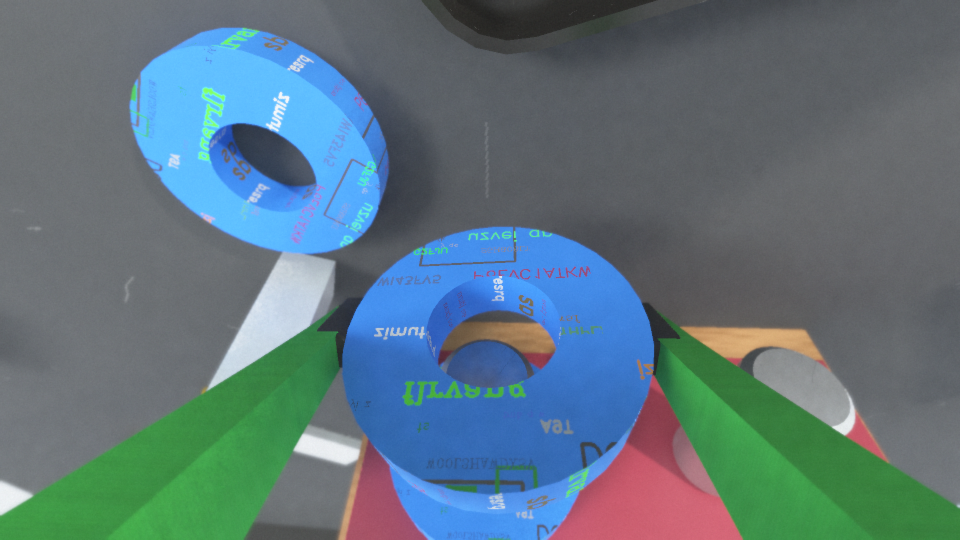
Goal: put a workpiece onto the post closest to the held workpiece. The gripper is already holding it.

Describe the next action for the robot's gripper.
Tilt the workpiece's rear end 5° to the right, pivoting on its leading end. Shift the workpiece 2.3 mm to the left. Then guide it straight on.
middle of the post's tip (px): [486, 376]
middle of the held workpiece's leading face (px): [497, 358]
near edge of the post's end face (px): [485, 416]
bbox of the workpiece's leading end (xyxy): [363, 261, 639, 512]
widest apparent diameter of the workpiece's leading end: 278 px
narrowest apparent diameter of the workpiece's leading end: 251 px
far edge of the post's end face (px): [487, 341]
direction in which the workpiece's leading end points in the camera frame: [0.10, 0.68, 0.72]
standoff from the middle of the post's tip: 8.3 mm
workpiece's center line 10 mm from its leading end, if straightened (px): [497, 332]
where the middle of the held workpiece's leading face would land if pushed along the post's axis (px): [496, 376]
